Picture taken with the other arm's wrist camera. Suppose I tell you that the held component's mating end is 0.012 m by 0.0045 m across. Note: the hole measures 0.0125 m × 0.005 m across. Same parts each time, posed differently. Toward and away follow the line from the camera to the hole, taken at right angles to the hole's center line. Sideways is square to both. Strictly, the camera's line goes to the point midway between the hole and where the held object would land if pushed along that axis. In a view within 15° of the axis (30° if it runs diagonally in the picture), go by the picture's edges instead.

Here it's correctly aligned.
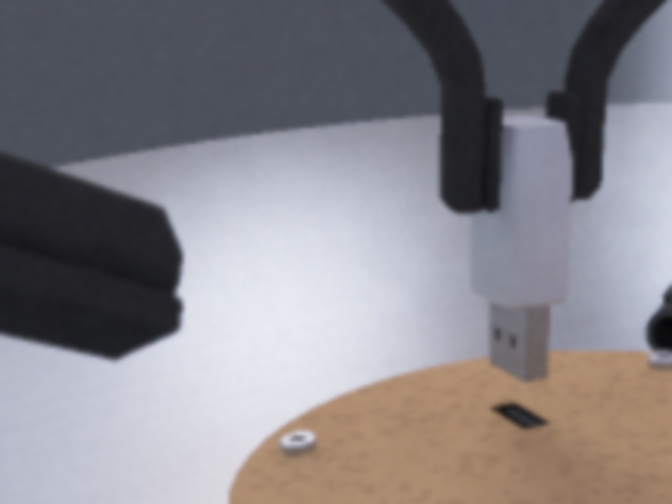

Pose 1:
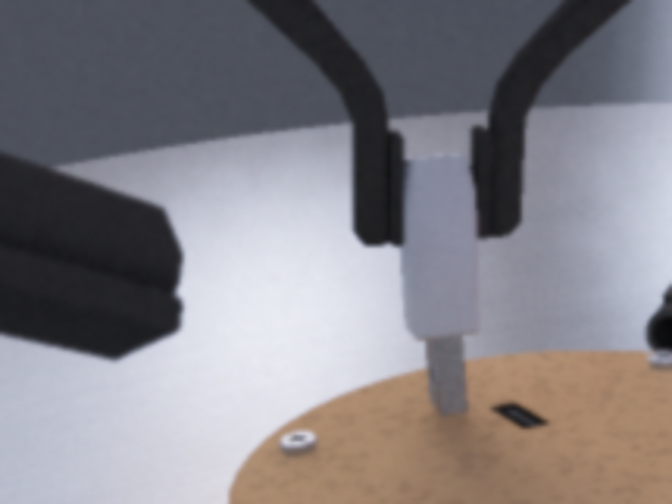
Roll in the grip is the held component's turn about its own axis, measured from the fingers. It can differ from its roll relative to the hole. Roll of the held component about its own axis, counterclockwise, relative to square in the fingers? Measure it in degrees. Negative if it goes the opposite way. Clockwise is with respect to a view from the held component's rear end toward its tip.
0

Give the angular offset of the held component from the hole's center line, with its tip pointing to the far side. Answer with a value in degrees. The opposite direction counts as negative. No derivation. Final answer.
-7

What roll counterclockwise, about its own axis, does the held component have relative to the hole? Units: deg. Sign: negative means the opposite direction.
-16

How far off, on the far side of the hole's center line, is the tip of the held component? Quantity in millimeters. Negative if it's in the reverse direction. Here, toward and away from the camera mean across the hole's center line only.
-0.6
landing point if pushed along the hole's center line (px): (449, 421)

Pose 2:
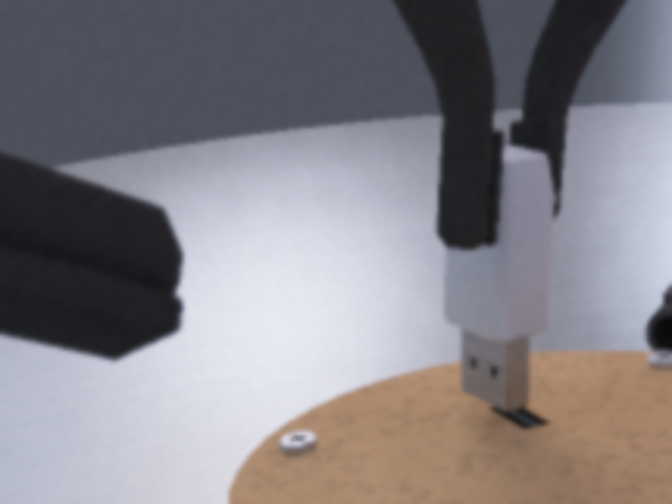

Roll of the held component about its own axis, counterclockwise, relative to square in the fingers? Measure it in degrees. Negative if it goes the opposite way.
-24

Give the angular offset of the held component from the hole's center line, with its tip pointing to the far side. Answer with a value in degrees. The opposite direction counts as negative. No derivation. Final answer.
+3

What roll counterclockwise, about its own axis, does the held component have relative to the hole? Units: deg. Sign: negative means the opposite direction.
+10
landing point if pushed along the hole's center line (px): (495, 416)

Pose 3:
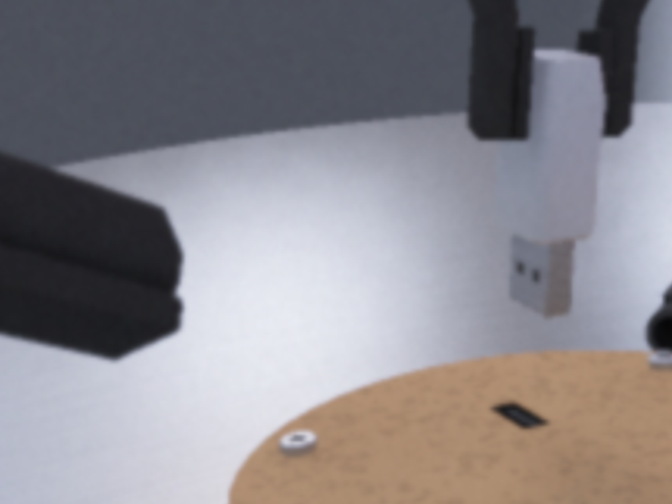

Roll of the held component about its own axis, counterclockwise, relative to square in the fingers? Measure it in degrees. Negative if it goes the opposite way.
0

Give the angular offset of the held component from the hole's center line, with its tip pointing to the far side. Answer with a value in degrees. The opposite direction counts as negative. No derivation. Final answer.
+3

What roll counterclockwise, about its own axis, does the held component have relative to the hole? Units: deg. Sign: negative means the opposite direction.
0

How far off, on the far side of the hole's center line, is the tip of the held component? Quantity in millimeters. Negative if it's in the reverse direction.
+1.8
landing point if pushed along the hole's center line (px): (539, 410)

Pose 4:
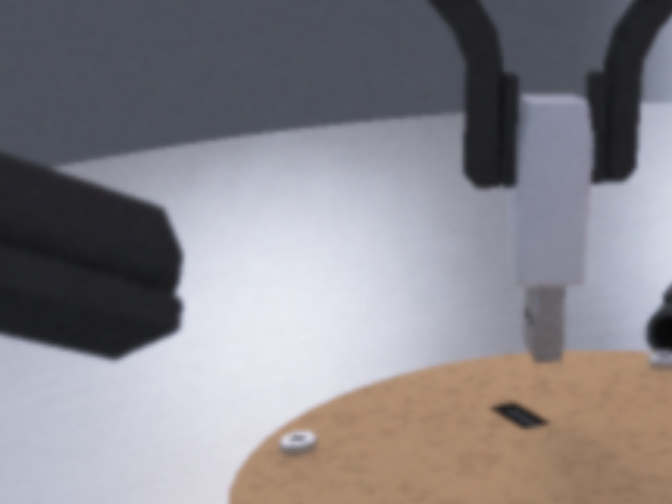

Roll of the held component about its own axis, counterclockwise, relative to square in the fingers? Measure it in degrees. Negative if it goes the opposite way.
0

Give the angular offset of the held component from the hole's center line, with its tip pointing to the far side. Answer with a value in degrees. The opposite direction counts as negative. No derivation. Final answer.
0

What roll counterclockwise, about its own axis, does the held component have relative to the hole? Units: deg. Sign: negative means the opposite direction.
-21
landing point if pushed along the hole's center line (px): (543, 416)

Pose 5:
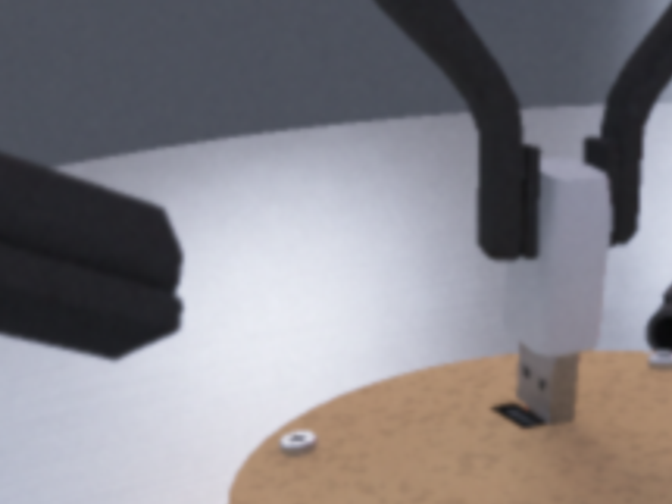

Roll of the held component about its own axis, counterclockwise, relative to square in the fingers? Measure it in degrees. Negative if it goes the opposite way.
-2

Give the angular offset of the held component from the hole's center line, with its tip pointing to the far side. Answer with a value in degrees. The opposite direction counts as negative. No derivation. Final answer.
+4

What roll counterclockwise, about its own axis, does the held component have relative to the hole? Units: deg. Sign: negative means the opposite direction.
-2

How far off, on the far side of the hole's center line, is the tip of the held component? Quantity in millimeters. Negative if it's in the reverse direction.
0.0
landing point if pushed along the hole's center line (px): (544, 414)

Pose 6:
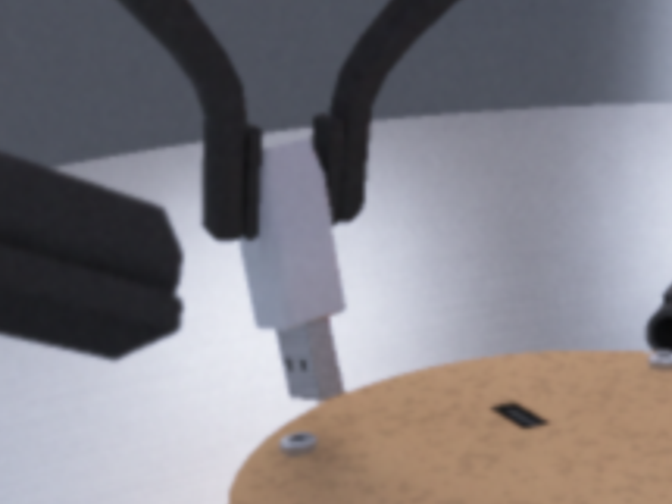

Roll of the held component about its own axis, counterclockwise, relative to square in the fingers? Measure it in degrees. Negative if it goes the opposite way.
0

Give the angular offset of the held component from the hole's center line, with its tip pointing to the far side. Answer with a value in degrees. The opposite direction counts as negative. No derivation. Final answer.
-8

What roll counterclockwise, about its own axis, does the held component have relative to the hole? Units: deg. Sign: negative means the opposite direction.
+8
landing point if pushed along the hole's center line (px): (319, 429)
